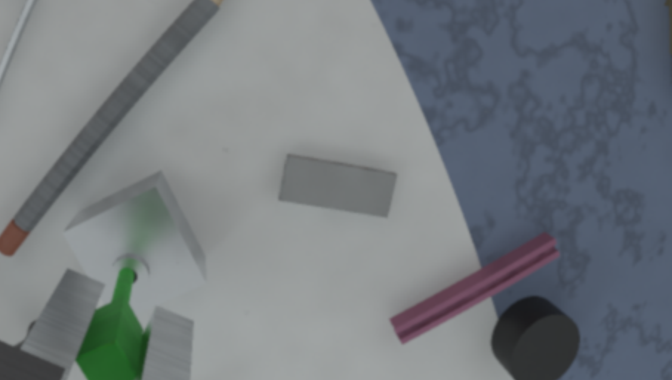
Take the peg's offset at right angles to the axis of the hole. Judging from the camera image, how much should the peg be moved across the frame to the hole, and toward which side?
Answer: 1.2 mm toward the right
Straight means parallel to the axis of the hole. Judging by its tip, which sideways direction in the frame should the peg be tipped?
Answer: Right
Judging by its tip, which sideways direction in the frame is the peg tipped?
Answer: Left
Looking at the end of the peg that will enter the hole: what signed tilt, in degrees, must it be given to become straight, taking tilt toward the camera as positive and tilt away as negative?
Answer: 5°
